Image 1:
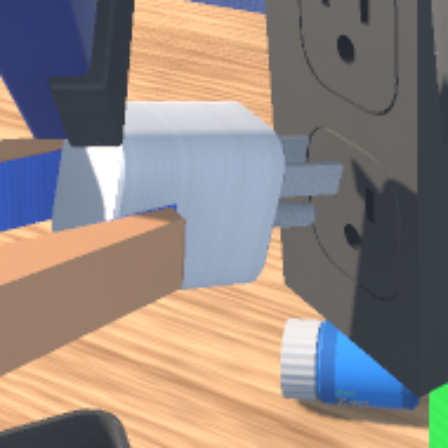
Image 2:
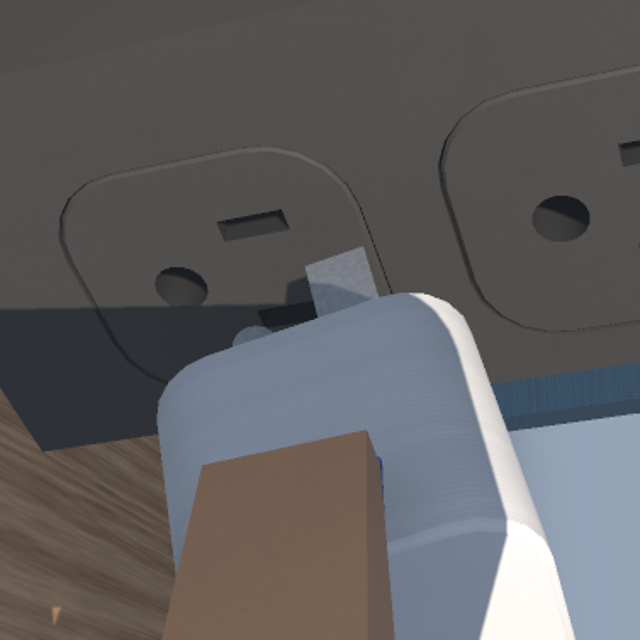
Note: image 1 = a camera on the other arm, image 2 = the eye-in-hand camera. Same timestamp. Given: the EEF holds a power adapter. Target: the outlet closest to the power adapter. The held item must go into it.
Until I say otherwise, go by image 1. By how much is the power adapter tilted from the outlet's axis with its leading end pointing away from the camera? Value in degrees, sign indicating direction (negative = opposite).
+8

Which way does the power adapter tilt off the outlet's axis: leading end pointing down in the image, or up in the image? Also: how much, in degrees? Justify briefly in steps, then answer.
Leading end at [316, 187]
30 mm back along its center line: [183, 193]
If it were straight, that would be at [185, 238]
The difference has a component of 41.7 px up in the image
At about 5.37 px/mm, that's 41.7 / 5.37 = 7.8 mm
Its tail end leans asin(7.8 / 30) = 15° that way, so its leading end points down in the image
Answer: 15° down

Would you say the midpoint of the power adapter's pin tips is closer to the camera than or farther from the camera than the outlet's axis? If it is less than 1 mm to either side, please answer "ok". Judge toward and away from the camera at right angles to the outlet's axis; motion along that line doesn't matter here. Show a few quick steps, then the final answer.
Image 1: leading end at [316, 187], outlet at [351, 213]
Image 2: leading end at [306, 324], outlet at [229, 279]
Let g be the gap along the axis, d the offset away from image 1's camera, and s the offset downward in image 1
s ≈ -7.6 mm
In image 1 it looks 4.5 mm out along the axis: 0.87 g + 0.49 d + 0.01 s = 4.5
In image 2 it looks 8.9 mm across the axis (right is positive): -0.92 d - 0.39 s = 8.9
Solving: g = 8.9 mm, d = -6.5 mm
Answer: closer

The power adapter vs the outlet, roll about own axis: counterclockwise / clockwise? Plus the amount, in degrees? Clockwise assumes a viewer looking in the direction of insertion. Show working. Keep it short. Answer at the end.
Across its leading end, its midline runs from [308, 223] to [325, 149]
Matched to the outlet, that would run from [308, 224] to [325, 149]
So it's rolled about 2° clockwise
Answer: 2° clockwise
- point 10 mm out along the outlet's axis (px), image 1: [312, 229]
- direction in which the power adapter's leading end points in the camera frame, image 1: [0.84, 0.01, 0.54]
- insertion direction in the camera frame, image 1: [0.84, -0.28, 0.47]
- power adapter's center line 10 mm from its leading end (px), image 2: [320, 381]
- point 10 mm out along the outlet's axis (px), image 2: [216, 341]
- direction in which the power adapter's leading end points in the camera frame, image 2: [-0.16, -0.72, 0.67]
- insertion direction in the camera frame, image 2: [0.10, -0.81, 0.58]
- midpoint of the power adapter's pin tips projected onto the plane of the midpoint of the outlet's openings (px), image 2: [316, 268]
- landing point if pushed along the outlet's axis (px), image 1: [352, 173]

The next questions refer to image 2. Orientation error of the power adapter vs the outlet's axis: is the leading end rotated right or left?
left

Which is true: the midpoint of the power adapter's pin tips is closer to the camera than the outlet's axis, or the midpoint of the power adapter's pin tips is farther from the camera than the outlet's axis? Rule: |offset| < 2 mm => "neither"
closer
